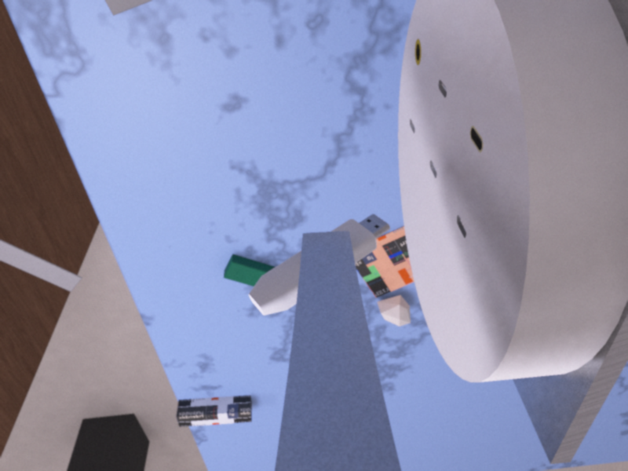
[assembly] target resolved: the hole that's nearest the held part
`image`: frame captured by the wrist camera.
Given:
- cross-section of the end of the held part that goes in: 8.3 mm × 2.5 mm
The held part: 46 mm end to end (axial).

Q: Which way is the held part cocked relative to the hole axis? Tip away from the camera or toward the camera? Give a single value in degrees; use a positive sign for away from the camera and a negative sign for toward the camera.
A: 19
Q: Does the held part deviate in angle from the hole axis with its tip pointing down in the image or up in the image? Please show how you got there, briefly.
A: Tip at [381, 221]
30 mm back along its center line: [302, 273]
If it were straight, that would be at [283, 229]
The difference has a component of 44.7 px down in the image
At about 3.39 px/mm, that's 44.7 / 3.39 = 13.2 mm
Its rear end leans asin(13.2 / 30) = 26° that way, so its tip points up in the image
Answer: up
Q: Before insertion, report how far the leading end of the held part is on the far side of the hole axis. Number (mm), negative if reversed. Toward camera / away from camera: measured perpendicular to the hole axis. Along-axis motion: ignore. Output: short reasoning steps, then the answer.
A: Tip at [381, 221], hole at [461, 226]
Gap along the axis ≈ 23.1 mm
Pushed straight in, it lands at [456, 214]
Its miss has a component of 3.9 px away from the camera
Scale that way ≈ 1.04 px/mm
Offset = 3.9 / 1.04 = 3.8 mm
Answer: 3.8
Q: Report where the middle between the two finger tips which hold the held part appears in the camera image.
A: [326, 251]
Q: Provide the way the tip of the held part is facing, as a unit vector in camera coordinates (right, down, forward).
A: [0.80, -0.51, 0.32]
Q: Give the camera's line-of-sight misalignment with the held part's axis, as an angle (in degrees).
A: 64°
